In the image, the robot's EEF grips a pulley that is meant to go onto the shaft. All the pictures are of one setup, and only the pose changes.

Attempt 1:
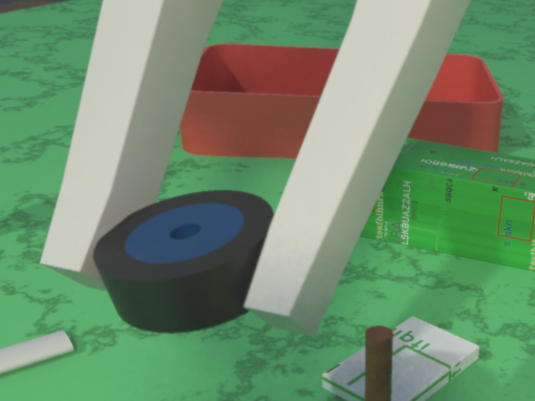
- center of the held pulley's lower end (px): [204, 283]
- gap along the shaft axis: 5.0 mm

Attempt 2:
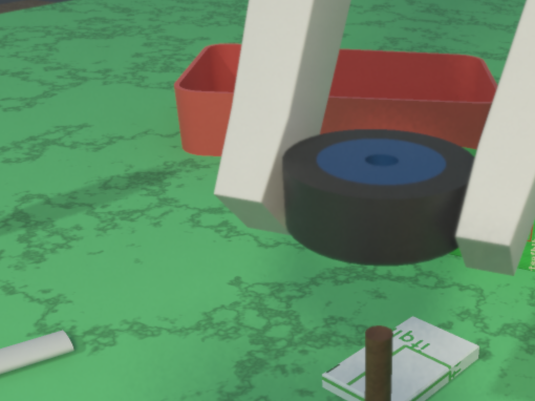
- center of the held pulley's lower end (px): [380, 224]
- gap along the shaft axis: 22.6 mm

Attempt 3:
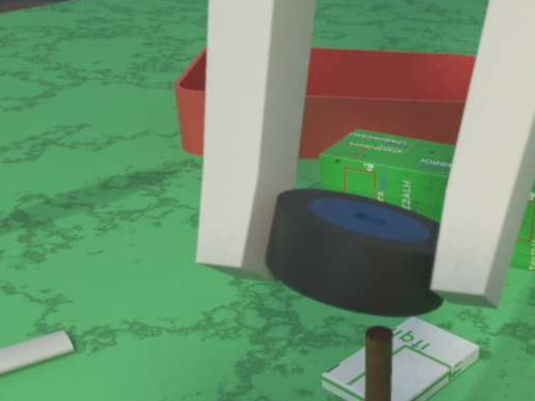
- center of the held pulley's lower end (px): [355, 280]
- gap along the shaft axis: 12.4 mm

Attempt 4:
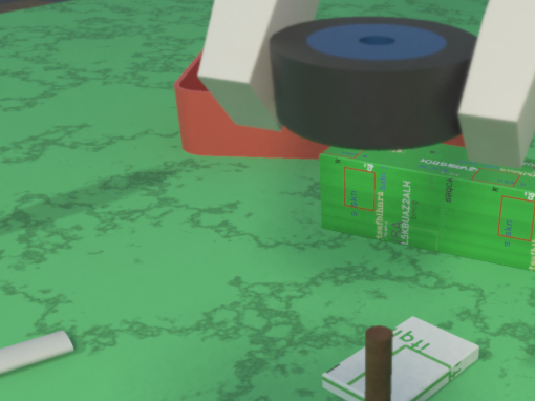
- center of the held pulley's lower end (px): [378, 114]
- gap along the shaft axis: 41.4 mm

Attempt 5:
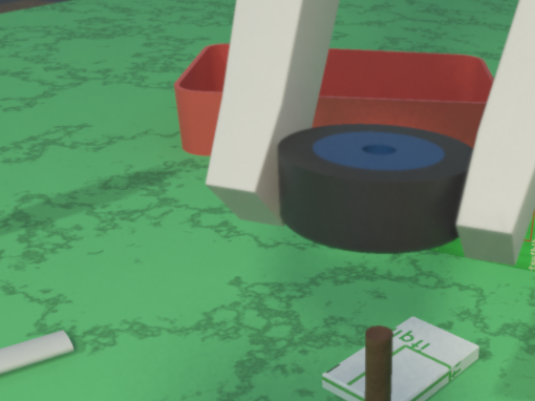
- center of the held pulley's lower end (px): [377, 216]
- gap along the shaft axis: 24.9 mm

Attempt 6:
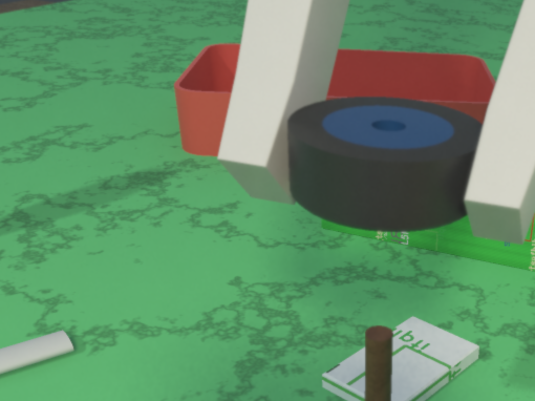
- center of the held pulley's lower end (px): [386, 192]
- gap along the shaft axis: 28.3 mm

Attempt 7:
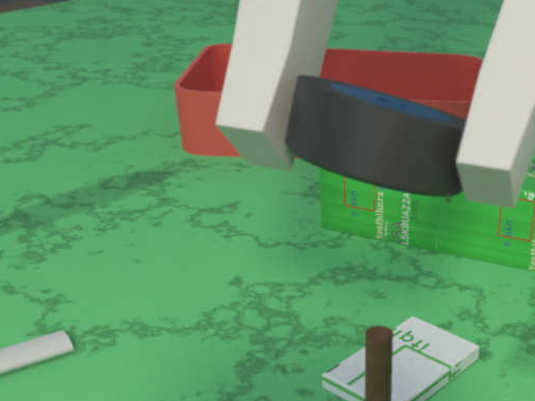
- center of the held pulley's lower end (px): [375, 168]
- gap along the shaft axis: 30.1 mm

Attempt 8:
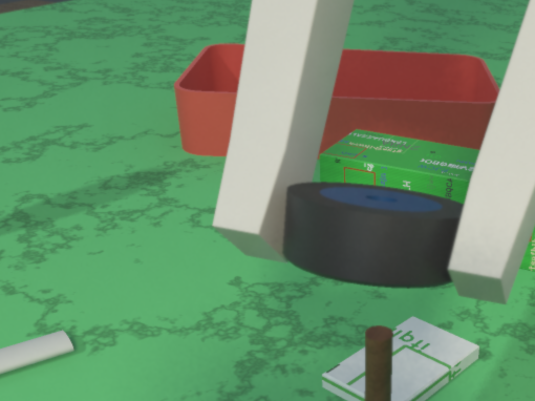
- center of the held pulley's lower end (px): [374, 263]
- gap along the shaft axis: 15.2 mm
